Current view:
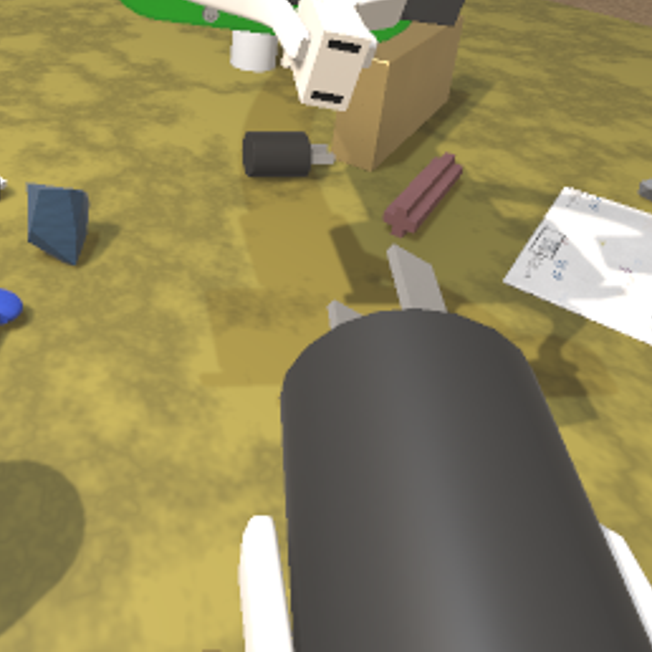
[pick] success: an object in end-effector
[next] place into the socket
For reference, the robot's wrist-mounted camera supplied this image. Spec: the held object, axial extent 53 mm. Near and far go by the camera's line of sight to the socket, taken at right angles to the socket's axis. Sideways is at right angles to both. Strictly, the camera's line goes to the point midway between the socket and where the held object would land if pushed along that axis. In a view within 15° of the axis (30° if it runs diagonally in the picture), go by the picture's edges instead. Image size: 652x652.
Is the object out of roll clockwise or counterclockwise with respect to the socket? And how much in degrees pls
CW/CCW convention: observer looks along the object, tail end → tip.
clockwise, 20.6 degrees

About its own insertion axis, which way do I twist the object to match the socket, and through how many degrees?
Counterclockwise, through 20.6 degrees.

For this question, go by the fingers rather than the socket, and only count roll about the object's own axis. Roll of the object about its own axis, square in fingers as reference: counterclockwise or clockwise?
clockwise

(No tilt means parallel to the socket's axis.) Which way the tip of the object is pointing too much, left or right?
It points too much to the right.

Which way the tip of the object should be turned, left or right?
It should be turned to the left.

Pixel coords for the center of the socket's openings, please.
(335, 72)

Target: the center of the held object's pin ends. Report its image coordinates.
(377, 284)

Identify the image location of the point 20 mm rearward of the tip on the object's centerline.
(408, 417)

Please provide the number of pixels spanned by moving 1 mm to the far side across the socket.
4.0

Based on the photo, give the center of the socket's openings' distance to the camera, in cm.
15.4 cm

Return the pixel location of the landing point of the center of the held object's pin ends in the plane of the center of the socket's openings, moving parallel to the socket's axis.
(311, 75)
